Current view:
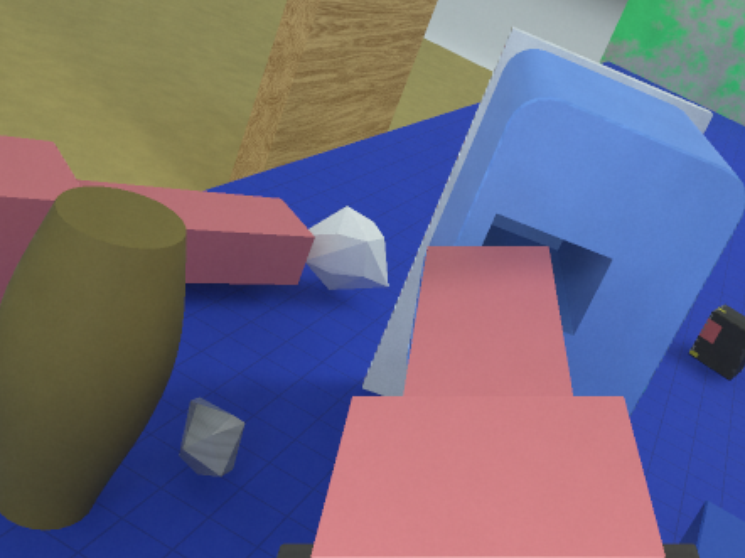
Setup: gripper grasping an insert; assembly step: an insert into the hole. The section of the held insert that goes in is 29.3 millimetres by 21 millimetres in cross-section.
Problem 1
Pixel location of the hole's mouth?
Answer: [536, 276]
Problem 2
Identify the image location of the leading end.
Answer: [488, 285]
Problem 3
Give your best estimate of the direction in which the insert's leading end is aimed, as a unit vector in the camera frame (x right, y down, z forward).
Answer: [0.00, -0.39, 0.92]
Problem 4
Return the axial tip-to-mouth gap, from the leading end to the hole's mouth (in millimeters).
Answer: 6 mm
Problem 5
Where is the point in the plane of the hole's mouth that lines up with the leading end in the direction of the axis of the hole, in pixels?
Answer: [488, 275]
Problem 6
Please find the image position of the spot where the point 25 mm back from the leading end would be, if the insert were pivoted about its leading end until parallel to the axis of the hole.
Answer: [488, 332]
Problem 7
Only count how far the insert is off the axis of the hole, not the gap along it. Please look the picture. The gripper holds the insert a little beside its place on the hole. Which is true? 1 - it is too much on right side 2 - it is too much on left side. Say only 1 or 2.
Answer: 2
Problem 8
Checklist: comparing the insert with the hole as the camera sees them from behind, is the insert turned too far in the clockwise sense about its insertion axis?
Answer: No
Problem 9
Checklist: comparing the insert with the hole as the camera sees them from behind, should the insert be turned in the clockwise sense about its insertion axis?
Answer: Yes
